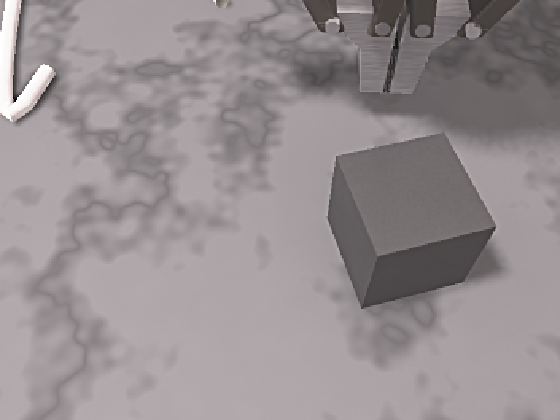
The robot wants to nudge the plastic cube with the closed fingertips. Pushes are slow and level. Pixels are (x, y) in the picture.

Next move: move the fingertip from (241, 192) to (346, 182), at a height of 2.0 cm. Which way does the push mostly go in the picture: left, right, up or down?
right

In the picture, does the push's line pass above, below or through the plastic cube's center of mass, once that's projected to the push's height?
Above it

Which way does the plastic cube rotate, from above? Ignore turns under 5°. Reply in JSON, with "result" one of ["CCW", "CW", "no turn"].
{"result": "CW"}
